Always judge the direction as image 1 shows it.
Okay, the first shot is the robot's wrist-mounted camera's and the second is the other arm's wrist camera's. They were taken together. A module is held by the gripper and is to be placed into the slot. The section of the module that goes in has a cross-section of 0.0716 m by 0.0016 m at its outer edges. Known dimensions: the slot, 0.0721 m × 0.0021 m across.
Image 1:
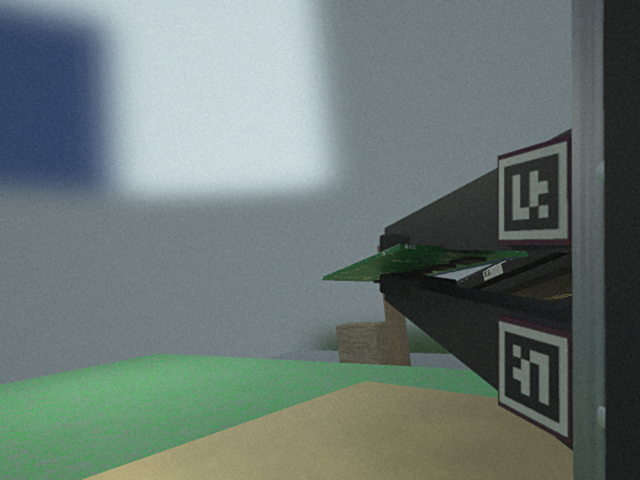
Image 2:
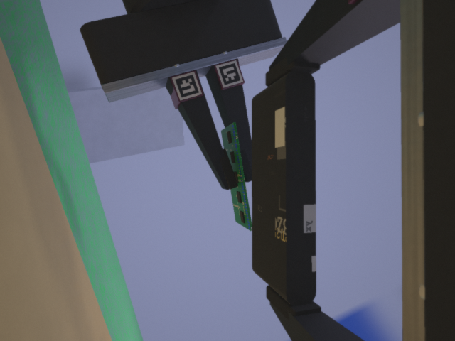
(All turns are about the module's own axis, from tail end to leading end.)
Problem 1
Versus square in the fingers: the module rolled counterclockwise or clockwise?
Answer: counterclockwise

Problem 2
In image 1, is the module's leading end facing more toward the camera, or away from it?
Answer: away

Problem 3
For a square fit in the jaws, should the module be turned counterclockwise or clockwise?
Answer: clockwise
